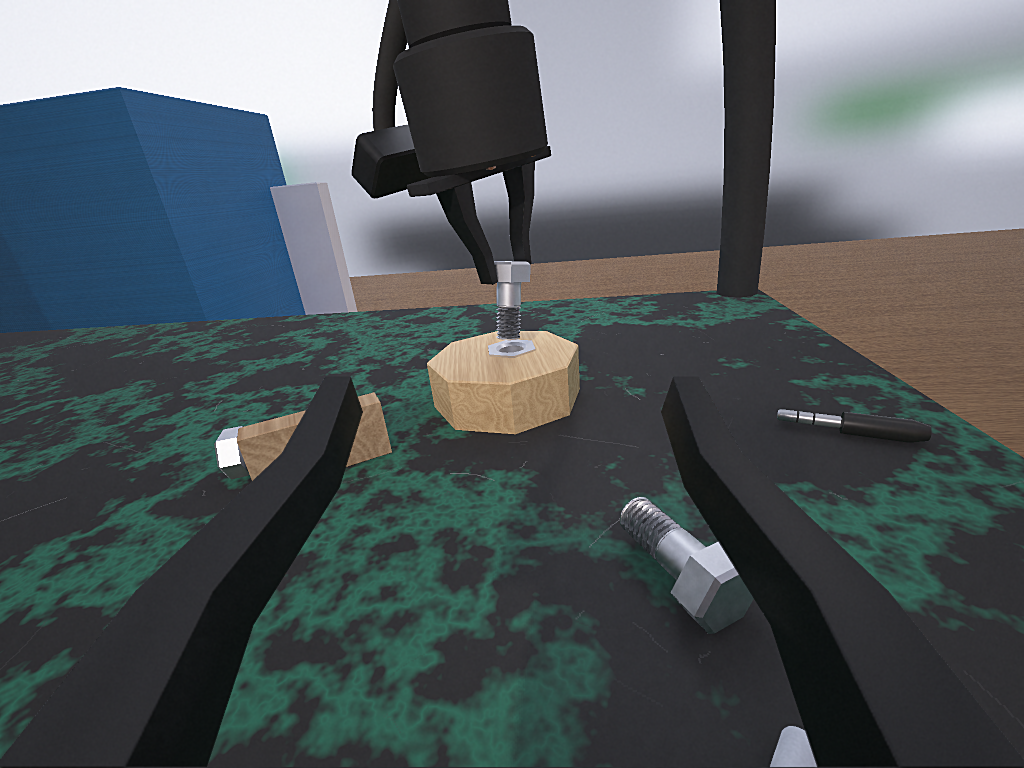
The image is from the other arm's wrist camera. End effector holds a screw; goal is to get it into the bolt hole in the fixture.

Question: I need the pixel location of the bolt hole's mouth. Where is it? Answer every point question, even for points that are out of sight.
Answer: (511, 347)

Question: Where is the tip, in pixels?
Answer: (508, 338)

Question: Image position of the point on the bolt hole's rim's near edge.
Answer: (511, 351)

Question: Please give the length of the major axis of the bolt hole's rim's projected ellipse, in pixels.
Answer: 25 px

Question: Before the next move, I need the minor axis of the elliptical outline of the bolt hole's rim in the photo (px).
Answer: 8 px

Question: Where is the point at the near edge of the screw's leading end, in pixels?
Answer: (508, 340)

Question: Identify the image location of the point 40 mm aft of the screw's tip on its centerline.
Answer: (509, 275)

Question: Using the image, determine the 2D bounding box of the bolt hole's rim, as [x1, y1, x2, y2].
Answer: [498, 342, 523, 351]

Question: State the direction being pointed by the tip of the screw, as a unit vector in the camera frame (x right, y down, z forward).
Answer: [-0.01, 0.96, 0.27]

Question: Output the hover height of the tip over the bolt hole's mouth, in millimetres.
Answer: 10.5 mm

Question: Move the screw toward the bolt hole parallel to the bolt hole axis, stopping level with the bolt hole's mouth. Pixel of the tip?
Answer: (509, 353)

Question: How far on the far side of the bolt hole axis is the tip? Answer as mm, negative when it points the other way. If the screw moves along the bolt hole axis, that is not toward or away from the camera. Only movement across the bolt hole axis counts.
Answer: -11.6

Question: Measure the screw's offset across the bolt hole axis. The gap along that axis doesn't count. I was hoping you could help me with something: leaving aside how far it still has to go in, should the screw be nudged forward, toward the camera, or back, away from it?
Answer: back

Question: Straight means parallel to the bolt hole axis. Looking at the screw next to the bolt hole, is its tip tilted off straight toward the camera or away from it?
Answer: Its tip is tilted off toward the camera.

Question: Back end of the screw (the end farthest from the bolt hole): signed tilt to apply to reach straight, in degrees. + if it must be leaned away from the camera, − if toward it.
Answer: -8°

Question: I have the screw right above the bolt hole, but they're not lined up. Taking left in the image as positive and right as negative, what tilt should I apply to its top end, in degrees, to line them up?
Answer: 6°

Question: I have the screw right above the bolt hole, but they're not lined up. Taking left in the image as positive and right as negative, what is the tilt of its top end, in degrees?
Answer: -6°
